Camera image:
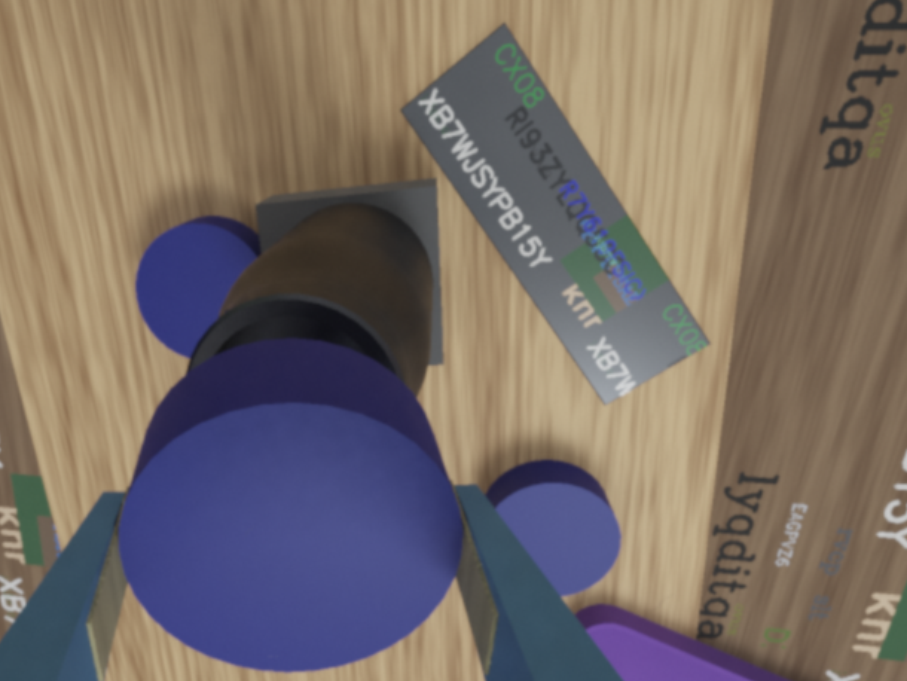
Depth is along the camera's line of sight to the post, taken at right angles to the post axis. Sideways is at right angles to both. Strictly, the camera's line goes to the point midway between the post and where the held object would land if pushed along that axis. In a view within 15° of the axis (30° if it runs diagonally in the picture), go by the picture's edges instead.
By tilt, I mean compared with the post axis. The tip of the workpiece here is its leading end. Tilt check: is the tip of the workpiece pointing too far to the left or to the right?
left

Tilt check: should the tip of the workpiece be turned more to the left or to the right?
right

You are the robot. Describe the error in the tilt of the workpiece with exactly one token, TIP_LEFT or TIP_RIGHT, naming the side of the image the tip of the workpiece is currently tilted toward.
TIP_LEFT

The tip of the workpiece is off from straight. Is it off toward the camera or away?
toward

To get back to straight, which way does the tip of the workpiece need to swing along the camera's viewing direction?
Away from the camera

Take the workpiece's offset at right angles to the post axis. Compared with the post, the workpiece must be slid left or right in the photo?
Left

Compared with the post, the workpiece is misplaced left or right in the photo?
Right

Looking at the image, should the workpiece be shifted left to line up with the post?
Yes
